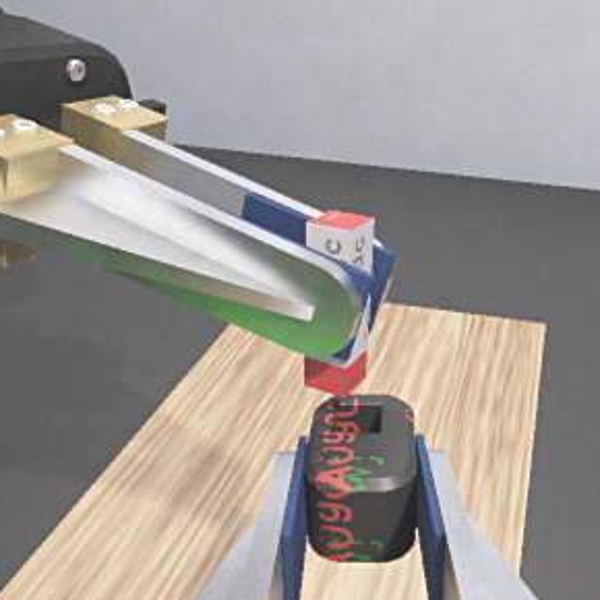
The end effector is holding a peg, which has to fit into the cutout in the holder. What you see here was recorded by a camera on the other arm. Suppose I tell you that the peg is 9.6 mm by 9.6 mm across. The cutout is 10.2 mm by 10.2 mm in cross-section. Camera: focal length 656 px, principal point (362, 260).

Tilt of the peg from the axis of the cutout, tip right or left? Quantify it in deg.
left, 4°

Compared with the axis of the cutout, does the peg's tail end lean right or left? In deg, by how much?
right, 4°

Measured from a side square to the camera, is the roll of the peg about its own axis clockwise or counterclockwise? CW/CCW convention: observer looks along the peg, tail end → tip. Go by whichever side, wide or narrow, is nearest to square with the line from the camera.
clockwise

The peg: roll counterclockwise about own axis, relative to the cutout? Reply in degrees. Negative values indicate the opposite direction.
-24

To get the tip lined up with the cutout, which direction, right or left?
right

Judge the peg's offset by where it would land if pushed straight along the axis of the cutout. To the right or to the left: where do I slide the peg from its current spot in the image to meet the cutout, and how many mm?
To the right, 4.3 mm

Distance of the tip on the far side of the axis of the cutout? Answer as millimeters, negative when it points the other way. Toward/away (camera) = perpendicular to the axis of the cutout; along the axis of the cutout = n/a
1.1

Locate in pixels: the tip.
(335, 381)

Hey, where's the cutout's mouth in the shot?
(356, 417)

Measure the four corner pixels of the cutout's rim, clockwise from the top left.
(335, 403), (381, 403), (380, 431), (331, 431)

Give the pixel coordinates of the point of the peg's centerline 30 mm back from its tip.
(340, 247)

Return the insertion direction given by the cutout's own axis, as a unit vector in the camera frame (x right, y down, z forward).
[0.02, 0.93, 0.36]

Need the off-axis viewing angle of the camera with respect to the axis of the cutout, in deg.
56°

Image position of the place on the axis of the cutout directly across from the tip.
(355, 383)

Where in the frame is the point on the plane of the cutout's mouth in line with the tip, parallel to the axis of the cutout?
(336, 415)
